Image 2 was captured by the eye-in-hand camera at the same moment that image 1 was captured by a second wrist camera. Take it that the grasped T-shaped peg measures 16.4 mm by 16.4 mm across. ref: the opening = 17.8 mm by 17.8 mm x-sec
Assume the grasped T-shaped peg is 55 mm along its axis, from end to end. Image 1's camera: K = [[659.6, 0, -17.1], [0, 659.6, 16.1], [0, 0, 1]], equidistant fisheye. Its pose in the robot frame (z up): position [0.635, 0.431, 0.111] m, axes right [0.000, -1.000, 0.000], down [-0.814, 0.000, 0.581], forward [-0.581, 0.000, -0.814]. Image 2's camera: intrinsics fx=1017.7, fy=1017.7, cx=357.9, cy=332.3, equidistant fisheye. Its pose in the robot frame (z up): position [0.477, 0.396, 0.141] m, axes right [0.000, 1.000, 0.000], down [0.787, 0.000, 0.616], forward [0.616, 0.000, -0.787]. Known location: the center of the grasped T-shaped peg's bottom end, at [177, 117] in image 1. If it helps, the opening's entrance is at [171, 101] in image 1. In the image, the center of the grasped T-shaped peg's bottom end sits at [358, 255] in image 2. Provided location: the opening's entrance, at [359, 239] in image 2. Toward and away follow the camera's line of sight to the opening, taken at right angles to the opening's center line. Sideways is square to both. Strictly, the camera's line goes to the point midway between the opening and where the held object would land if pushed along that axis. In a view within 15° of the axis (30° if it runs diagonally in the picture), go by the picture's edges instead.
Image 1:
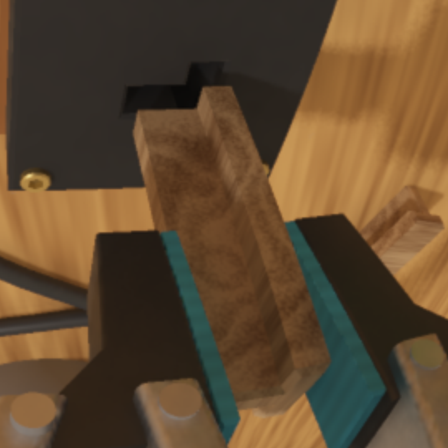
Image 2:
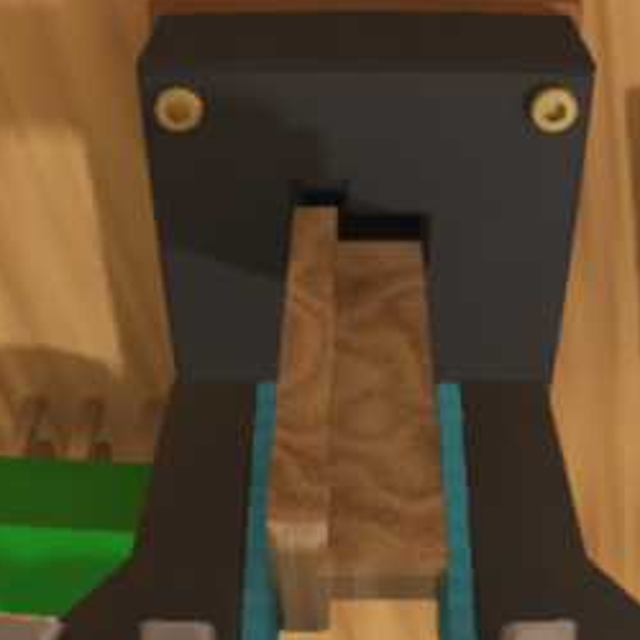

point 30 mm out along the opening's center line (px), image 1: [209, 230]
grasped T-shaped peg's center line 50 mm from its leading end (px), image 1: [246, 368]
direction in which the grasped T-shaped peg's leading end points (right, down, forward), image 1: [0.00, -0.58, 0.81]
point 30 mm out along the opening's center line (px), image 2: [360, 381]
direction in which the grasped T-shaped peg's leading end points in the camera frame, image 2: [0.00, -0.62, 0.79]
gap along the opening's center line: 4.1 mm
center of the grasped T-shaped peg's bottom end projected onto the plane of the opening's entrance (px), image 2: [358, 239]
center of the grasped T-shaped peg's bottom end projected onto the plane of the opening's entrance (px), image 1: [172, 101]
